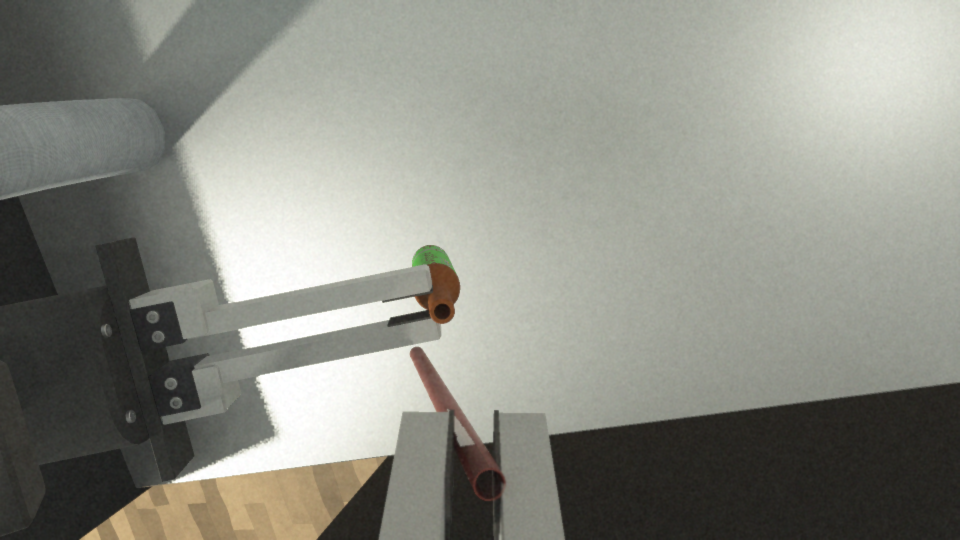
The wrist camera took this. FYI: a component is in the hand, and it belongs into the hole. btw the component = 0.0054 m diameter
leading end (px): (416, 353)
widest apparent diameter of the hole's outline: 17 px
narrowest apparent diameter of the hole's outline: 16 px
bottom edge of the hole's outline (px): (442, 319)
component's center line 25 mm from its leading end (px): (422, 364)
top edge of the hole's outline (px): (442, 303)
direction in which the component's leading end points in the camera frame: [-0.18, -0.02, 0.98]
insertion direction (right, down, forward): [-0.11, -0.13, 0.98]
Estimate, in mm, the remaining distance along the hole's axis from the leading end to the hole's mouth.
Hard to tell from nearly end-on: probably 0 to 15 mm. A look from the side would help.
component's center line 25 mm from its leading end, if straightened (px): (417, 372)
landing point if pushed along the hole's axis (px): (416, 352)
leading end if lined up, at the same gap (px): (442, 312)
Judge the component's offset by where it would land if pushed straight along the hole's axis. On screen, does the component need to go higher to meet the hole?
Yes
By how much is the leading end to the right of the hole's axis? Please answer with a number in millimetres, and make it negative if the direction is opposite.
-9.8
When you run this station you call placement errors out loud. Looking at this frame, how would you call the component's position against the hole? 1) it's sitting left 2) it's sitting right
1
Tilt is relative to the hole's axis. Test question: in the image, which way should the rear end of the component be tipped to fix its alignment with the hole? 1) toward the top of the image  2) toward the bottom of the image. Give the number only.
2
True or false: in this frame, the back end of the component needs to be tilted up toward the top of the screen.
False
